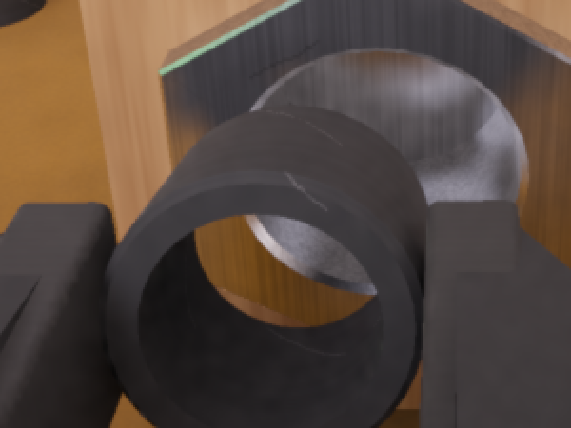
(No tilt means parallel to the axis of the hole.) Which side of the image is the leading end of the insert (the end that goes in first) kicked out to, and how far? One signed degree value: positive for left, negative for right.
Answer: -3°
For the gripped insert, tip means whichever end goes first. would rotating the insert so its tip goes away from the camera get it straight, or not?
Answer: no
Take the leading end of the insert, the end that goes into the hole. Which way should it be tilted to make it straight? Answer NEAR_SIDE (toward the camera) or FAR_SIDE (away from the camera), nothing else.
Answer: NEAR_SIDE
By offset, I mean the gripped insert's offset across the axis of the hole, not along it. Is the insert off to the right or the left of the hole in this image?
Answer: The left
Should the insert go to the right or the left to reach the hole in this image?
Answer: The right
